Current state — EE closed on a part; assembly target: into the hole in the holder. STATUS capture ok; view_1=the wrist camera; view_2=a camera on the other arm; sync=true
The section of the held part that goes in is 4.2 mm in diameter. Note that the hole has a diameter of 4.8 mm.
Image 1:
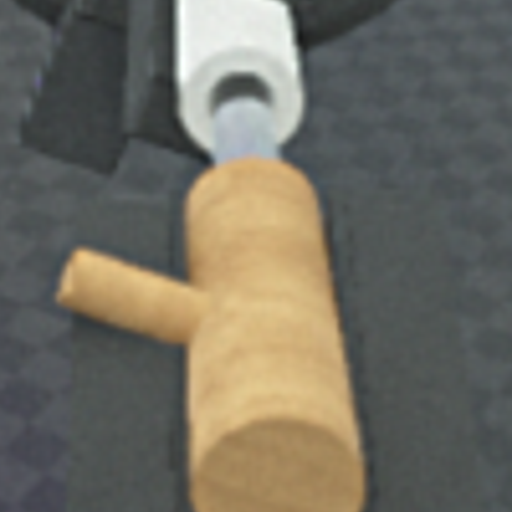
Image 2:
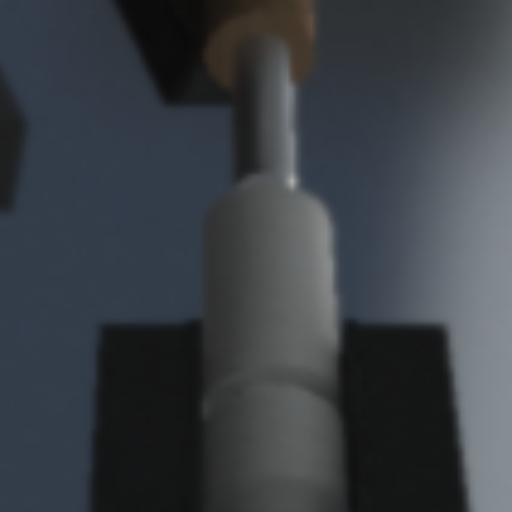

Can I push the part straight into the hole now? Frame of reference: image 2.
Yes. It's lined up and straight, so slide it straight in.
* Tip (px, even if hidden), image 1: [243, 123]
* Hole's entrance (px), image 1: [241, 102]
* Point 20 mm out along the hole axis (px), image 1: [254, 238]
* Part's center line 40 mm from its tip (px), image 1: [276, 474]
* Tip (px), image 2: [264, 190]
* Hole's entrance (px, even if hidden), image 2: [265, 228]
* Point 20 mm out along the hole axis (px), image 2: [259, 29]
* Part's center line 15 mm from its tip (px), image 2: [259, 43]
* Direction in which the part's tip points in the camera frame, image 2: [-0.01, 0.74, -0.67]
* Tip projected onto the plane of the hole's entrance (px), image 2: [265, 228]
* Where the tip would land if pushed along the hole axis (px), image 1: [241, 102]
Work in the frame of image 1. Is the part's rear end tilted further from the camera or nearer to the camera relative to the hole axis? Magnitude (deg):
0°
